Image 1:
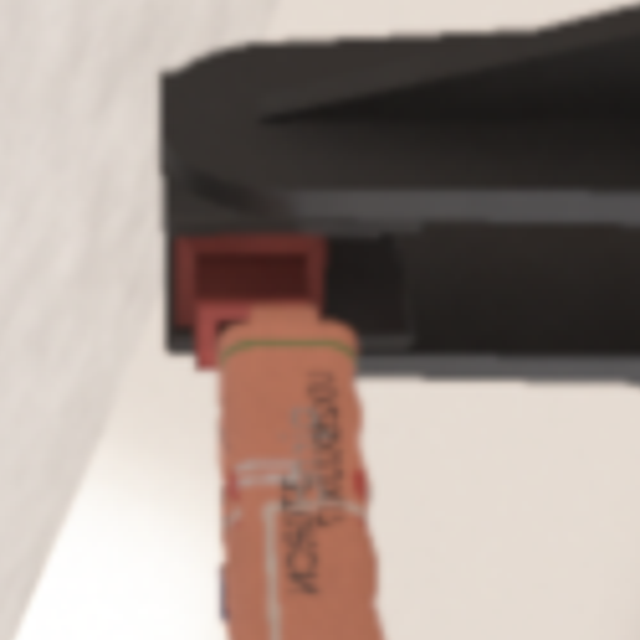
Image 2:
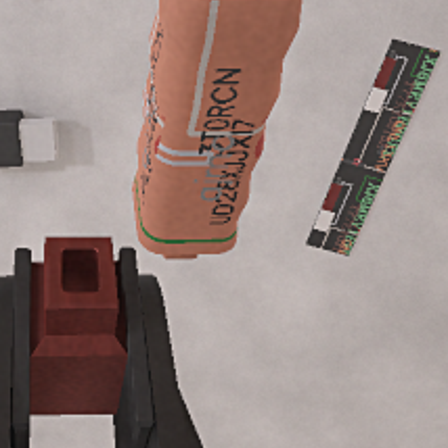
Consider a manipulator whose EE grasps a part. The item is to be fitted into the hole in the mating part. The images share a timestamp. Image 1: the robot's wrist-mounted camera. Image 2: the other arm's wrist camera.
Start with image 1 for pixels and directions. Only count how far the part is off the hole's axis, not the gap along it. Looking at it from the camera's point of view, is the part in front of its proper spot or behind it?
front

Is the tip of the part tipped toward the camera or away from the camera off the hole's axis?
toward

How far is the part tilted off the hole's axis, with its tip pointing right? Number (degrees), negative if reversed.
-1

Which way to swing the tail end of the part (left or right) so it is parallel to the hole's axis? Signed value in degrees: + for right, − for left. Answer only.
-1
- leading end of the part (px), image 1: (282, 323)
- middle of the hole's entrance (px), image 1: (251, 339)
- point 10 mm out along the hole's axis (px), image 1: (252, 431)
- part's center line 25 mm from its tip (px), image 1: (300, 605)
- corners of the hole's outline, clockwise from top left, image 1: (217, 320), (285, 320), (284, 358), (217, 358)
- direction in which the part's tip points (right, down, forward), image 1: [-0.08, -0.71, 0.70]
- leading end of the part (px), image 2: (177, 239)
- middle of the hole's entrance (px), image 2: (80, 268)
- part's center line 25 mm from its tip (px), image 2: (214, 52)
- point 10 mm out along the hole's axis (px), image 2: (85, 212)
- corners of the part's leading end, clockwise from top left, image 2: (157, 220), (190, 219), (197, 259), (163, 260)
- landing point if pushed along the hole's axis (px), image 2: (166, 285)
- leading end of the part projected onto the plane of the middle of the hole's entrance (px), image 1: (279, 249)
